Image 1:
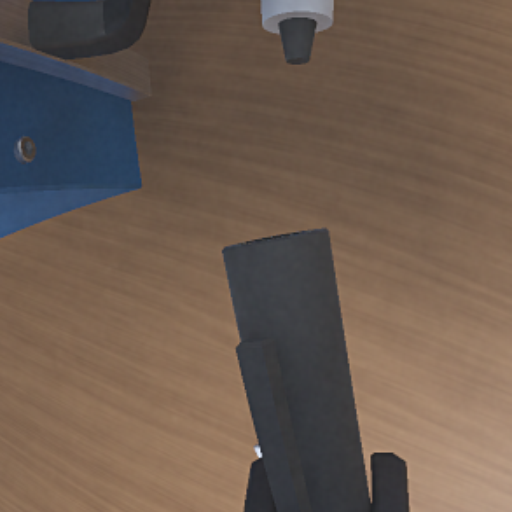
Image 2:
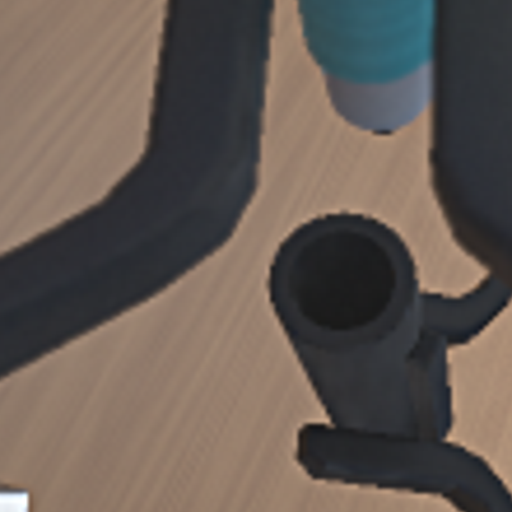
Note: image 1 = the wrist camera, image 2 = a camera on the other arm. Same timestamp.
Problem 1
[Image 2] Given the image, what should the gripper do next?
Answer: Tilt the held cap's rear end 6 deg closer to the camera, pivoting on its leading end. Shift the held cap 6 mm right and 3 mm farther from the camera. Then guide it straight on.
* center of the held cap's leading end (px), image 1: (274, 237)
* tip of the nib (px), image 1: (297, 61)
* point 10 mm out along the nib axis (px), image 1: (299, 143)
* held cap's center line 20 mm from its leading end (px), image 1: (301, 384)
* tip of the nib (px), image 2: (384, 121)
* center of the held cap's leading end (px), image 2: (342, 280)
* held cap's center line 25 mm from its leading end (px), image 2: (364, 351)
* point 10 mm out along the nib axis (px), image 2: (391, 182)
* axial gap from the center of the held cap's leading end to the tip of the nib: 21 mm
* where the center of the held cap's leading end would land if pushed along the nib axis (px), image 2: (317, 166)
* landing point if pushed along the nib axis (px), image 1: (269, 75)
